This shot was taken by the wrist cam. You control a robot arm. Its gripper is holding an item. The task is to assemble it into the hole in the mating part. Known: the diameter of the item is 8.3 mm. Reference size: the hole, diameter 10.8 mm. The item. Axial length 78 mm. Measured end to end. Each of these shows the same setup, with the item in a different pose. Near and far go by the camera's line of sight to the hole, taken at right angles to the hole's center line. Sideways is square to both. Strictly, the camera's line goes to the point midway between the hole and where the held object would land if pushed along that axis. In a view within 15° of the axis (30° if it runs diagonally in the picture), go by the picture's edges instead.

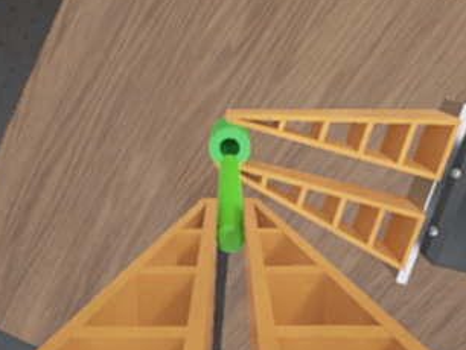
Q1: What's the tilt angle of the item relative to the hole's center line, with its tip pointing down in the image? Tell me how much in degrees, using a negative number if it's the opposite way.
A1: 0
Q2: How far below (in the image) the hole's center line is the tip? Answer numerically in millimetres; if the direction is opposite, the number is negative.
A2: 0.0
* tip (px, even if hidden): [229, 163]

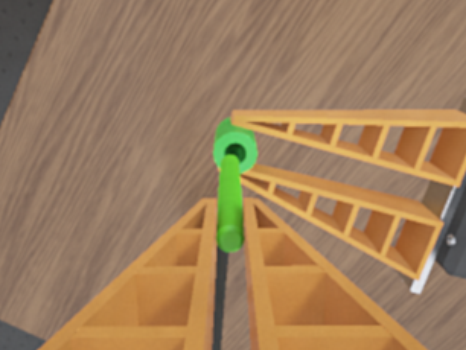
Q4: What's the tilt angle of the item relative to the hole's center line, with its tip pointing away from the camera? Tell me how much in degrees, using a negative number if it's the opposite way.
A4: 2
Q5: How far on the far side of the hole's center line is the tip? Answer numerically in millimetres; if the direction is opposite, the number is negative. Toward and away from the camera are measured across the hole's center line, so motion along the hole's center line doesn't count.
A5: 0.9
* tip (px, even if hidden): [229, 163]

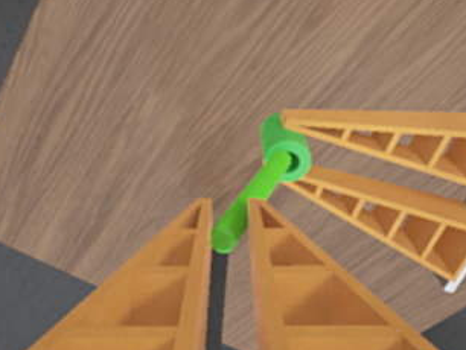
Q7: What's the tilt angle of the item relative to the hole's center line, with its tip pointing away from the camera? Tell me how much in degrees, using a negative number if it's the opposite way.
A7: 13
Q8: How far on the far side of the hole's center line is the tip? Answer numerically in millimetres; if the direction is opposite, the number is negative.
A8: -3.2
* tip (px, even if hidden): [282, 158]

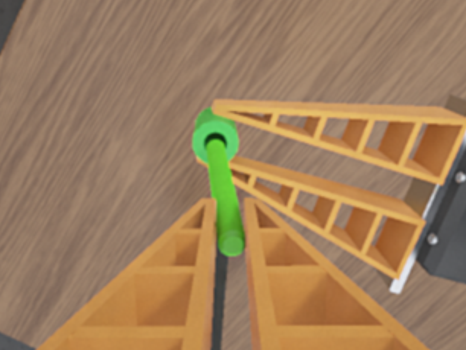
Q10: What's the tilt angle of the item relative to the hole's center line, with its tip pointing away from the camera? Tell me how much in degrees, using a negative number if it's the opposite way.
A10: -4
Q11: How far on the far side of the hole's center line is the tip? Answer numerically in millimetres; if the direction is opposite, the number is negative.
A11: 1.1
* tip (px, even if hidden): [215, 147]

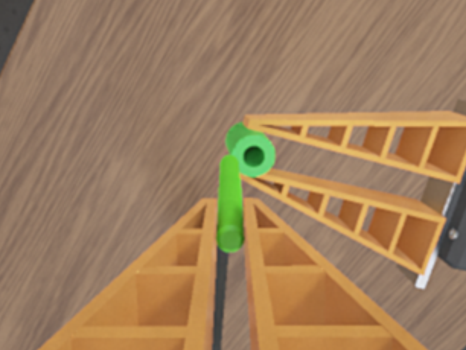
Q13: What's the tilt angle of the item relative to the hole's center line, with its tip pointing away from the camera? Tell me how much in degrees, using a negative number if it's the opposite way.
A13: 3
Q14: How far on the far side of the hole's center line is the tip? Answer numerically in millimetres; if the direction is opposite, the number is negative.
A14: -5.8
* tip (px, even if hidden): [229, 163]

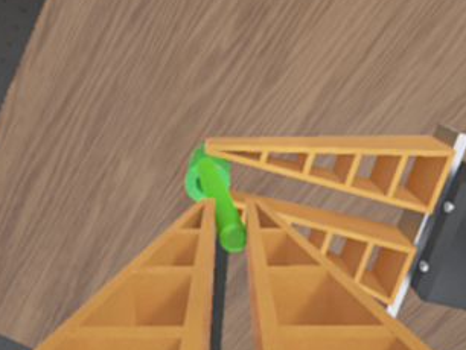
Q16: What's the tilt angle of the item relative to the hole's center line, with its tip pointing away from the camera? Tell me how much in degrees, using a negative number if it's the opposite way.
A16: 4
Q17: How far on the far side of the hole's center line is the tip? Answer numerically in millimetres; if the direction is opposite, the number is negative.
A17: -11.8
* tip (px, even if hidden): [205, 165]
